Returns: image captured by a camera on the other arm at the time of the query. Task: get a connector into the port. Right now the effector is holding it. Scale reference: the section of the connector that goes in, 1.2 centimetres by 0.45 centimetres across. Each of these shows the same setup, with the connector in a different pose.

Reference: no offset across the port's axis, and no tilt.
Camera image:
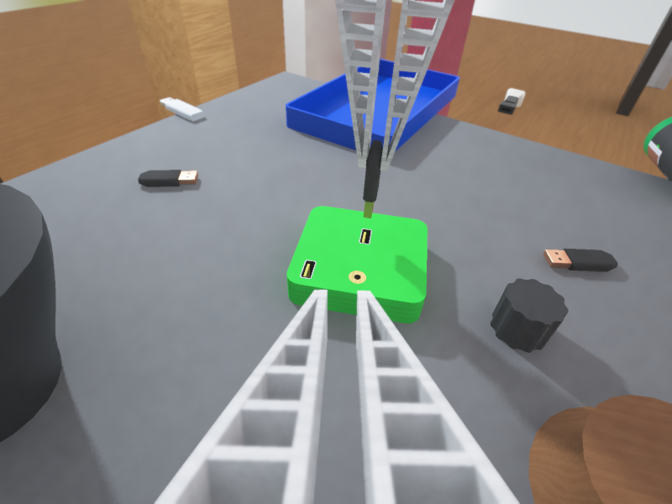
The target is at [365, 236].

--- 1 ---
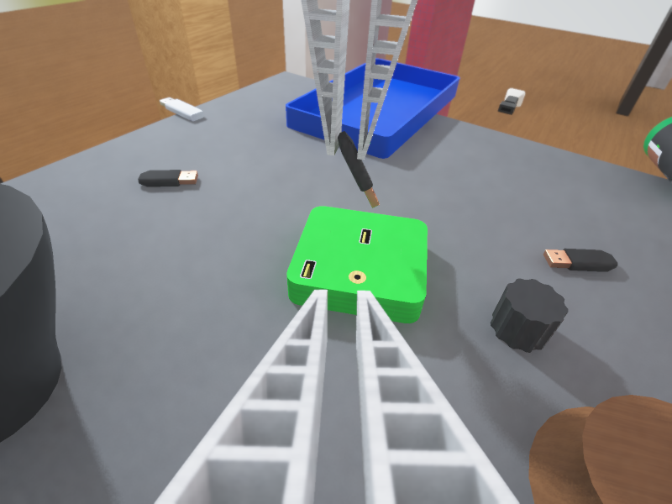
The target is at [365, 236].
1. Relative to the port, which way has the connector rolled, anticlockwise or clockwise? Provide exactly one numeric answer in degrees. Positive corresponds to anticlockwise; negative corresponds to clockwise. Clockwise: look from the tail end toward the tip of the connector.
18

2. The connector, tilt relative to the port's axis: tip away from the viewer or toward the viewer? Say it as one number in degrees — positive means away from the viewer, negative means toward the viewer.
-1

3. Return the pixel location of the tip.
[374, 201]

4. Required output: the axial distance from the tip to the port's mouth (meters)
0.0263

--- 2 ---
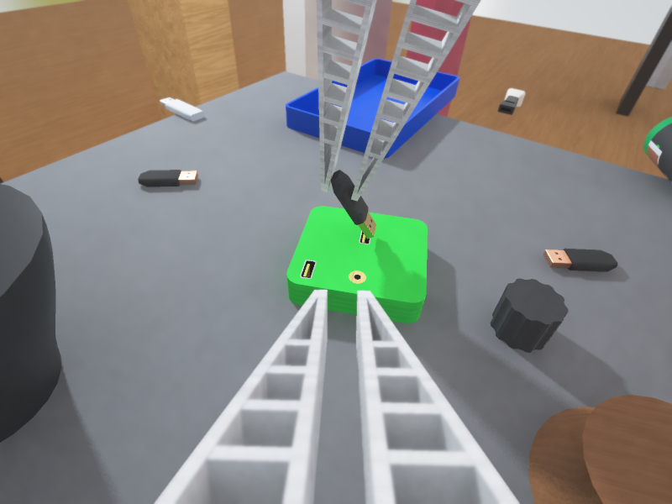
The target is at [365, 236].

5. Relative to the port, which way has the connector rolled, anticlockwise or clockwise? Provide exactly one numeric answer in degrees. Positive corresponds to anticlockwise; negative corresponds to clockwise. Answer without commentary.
-1

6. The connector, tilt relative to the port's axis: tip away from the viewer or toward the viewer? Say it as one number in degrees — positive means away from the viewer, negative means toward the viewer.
-3

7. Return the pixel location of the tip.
[372, 231]

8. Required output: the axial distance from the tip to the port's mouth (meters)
0.0056

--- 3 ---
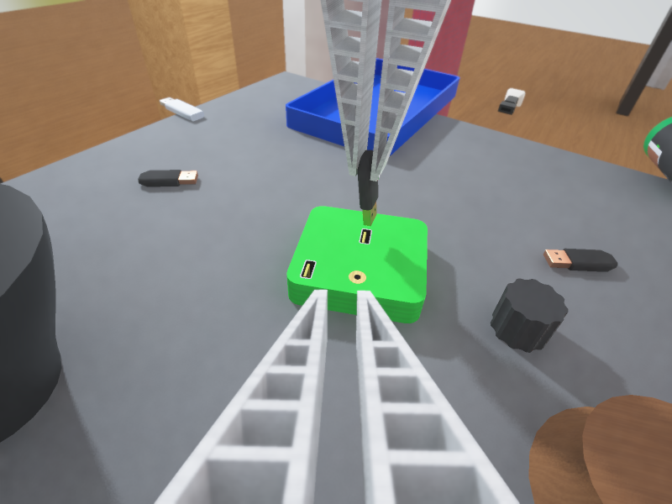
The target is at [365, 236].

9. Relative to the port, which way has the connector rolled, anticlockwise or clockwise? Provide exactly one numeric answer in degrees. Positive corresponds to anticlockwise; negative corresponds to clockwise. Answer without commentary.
-11

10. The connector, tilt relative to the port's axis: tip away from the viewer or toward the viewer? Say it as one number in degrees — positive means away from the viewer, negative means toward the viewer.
0

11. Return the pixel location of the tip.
[370, 219]

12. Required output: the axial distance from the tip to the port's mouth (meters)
0.0128

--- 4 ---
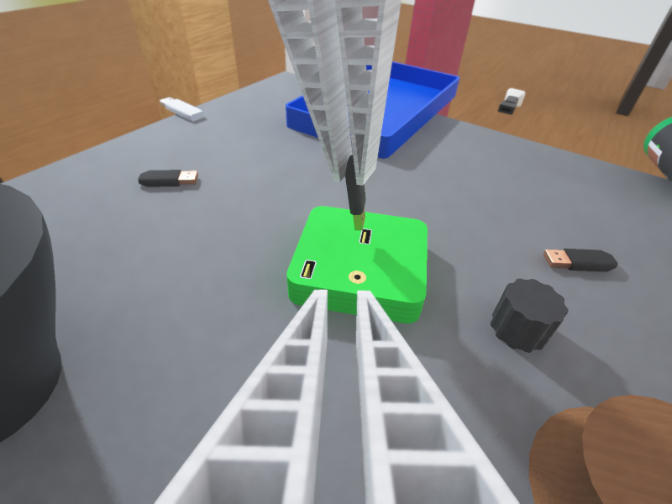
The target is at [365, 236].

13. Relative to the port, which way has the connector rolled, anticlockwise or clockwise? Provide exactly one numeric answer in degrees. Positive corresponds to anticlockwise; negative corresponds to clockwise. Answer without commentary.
-1

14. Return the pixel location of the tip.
[360, 224]

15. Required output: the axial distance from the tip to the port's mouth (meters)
0.0113

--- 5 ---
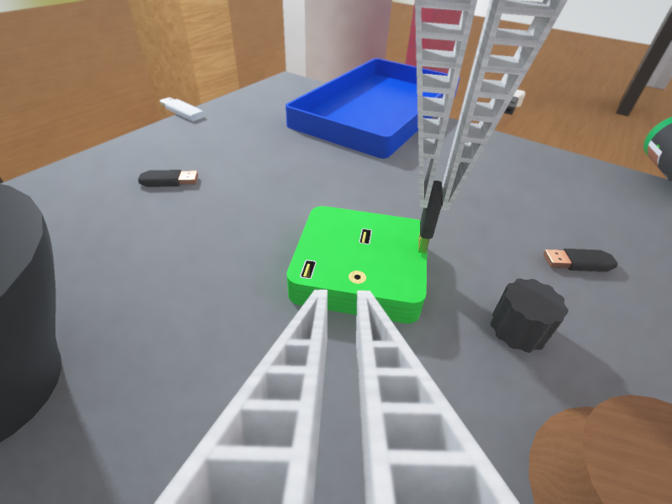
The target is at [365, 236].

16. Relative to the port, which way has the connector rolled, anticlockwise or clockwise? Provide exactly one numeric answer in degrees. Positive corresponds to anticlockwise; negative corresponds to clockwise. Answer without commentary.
1

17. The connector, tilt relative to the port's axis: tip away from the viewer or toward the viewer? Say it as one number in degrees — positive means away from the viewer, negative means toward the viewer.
0

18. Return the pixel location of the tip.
[422, 246]

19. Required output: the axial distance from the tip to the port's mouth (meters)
0.0016

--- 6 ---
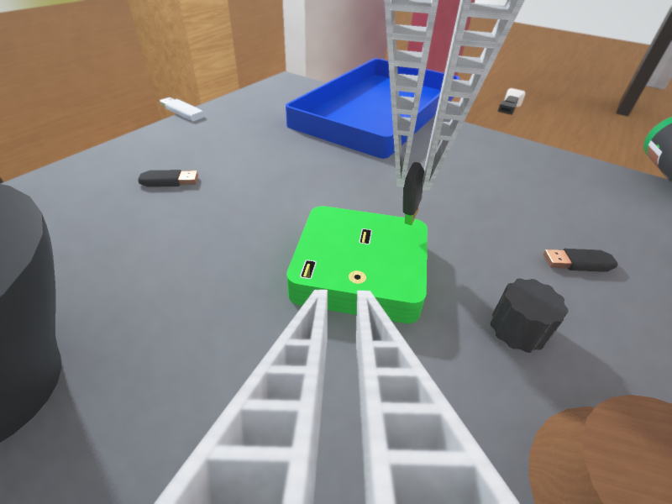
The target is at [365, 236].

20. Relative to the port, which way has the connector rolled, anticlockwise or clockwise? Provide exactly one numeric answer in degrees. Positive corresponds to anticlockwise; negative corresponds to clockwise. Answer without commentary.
-16

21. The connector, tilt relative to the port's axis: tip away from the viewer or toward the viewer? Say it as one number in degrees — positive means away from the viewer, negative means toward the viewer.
18

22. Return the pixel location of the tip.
[411, 217]

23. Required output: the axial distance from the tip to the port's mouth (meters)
0.0102
